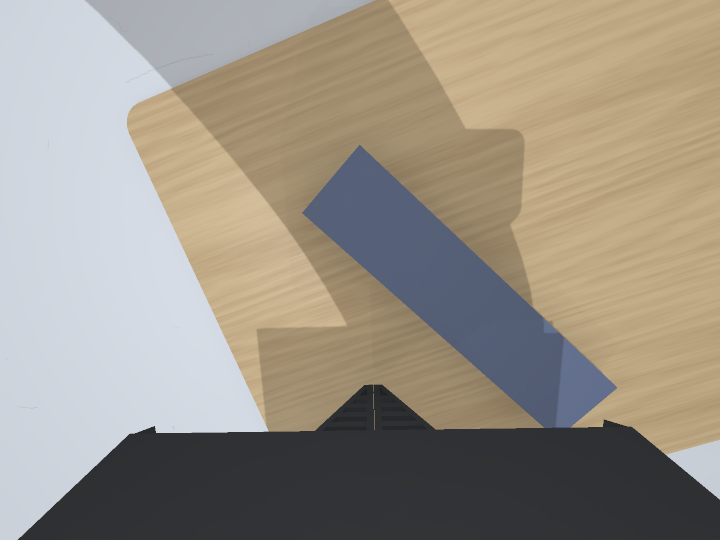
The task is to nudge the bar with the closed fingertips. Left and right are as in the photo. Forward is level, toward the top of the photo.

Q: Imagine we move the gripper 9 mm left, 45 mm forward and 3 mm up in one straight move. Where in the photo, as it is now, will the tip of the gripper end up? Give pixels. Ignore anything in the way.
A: (351, 297)

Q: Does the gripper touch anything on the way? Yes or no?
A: No

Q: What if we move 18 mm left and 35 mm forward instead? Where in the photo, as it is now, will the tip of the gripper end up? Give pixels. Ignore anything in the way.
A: (332, 316)

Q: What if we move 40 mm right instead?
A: (462, 391)

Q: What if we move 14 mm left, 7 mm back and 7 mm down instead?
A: (344, 393)
